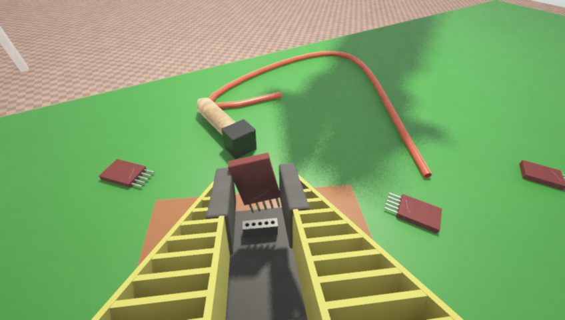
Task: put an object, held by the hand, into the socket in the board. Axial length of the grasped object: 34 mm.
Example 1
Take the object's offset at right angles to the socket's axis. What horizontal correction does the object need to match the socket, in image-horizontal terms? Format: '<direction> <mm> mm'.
left 3.6 mm

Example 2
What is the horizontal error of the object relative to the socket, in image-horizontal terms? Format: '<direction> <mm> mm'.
right 3.6 mm

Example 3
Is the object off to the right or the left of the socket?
It's off to the right.

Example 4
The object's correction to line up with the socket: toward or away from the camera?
Toward

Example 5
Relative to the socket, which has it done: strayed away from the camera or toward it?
away

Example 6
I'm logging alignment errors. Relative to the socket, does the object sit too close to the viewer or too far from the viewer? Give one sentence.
It sits too far from the viewer.

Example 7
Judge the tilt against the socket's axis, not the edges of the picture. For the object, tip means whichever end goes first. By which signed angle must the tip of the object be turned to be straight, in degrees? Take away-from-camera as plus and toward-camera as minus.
+7°

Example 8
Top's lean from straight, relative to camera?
7° away from the camera.

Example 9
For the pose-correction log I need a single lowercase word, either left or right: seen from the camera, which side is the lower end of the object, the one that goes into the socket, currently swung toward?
right

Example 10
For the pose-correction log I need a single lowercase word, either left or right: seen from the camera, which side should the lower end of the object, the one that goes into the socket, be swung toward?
left

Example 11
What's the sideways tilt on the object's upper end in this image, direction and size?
Left, 12°
